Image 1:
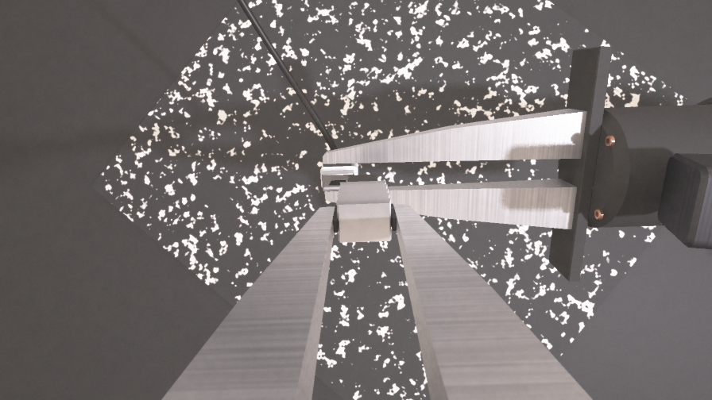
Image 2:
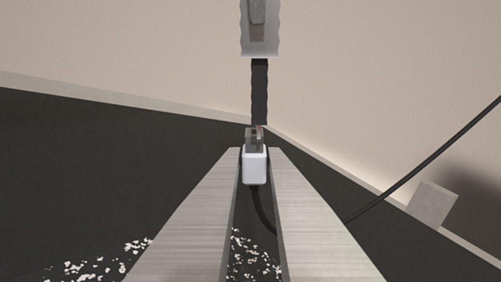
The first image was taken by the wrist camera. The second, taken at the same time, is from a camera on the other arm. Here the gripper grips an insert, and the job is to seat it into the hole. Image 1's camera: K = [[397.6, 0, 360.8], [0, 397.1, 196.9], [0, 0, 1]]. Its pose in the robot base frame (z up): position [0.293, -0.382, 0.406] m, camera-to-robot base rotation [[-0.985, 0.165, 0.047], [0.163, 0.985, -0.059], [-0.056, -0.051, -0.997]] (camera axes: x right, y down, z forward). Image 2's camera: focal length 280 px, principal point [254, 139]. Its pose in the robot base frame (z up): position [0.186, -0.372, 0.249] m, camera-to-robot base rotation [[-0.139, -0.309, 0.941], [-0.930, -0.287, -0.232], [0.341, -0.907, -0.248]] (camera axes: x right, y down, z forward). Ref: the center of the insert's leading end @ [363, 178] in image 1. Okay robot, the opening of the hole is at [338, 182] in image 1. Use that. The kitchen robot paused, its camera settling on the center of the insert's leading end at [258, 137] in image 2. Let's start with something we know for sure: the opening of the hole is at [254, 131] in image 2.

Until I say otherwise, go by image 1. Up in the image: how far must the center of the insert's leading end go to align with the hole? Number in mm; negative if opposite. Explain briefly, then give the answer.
Tip at [363, 178], hole at [338, 182]
Gap along the axis ≈ 1.1 mm
Pushed straight in, it lands at [363, 177]
Its miss has a component of 4.9 px up in the image
Scale that way ≈ 2.05 px/mm
Offset = 4.9 / 2.05 = 2.4 mm
Answer: -2.4
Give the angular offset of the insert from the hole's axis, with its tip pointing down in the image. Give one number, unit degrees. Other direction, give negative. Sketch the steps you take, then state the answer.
Tip at [363, 178]
50 mm back along its center line: [364, 213]
If it were straight, that would be at [364, 213]
The difference has a component of 0.0 px down in the image
At about 2.71 px/mm, that's 0.0 / 2.71 = 0.0 mm
Its tail end leans asin(0.0 / 50) = 0° that way
Answer: 0
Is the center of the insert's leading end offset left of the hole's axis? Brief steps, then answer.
Tip at [363, 178], hole at [338, 182]
Gap along the axis ≈ 1.1 mm
Pushed straight in, it lands at [363, 177]
Its miss has a component of 24.7 px right
Scale that way ≈ 2.12 px/mm
Offset = 24.7 / 2.12 = 11.7 mm
Answer: no
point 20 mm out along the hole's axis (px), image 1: [335, 194]
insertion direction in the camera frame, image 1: [0.00, -0.29, 0.96]
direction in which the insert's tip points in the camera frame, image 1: [0.00, -0.29, 0.96]
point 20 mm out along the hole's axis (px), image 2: [254, 89]
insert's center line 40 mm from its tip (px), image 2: [259, 38]
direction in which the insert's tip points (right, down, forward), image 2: [0.00, 0.95, 0.31]
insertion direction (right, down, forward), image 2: [0.00, 0.95, 0.31]
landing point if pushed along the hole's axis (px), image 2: [258, 139]
